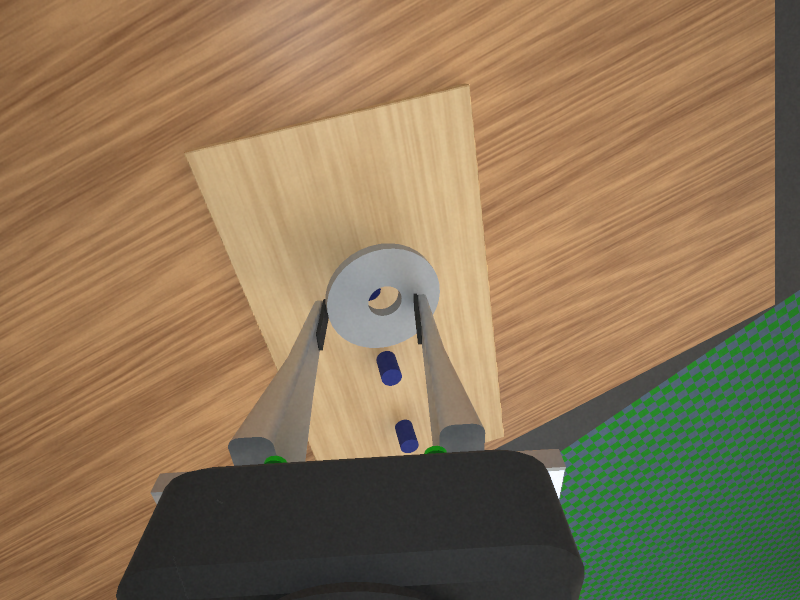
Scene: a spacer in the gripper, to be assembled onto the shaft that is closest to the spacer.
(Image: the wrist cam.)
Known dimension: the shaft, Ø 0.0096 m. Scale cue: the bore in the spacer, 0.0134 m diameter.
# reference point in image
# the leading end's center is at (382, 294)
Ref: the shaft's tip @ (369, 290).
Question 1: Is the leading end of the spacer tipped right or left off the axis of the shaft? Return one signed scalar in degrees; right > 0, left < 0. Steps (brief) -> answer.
Leading end at (382, 294)
10 mm back along its center line: (388, 308)
If it were straight, that would be at (386, 307)
The difference has a component of 1.3 px right
At about 2.64 px/mm, that's 1.3 / 2.64 = 0.5 mm
Its tail end leans asin(0.5 / 10) = 3° that way, so its leading end points left
Final answer: -3
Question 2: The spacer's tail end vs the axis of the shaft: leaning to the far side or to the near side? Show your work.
If it were straight, the spacer would be seen about 31° from end-on
It's seen about 35° from end-on
Its tail end leans 35 - 31 = 4° to the far side, so its leading end points to the near side
Final answer: Far side
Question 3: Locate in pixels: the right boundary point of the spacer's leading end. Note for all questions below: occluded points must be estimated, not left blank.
(434, 274)
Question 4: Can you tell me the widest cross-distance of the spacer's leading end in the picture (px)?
113
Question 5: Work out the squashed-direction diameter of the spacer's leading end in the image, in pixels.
93
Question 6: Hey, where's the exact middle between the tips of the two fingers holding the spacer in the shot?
(371, 303)
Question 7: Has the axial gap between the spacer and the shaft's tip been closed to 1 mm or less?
No
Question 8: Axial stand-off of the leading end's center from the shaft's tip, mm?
6.1 mm
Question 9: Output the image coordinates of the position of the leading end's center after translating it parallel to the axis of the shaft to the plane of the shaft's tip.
(379, 287)
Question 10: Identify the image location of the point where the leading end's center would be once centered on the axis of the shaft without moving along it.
(371, 297)
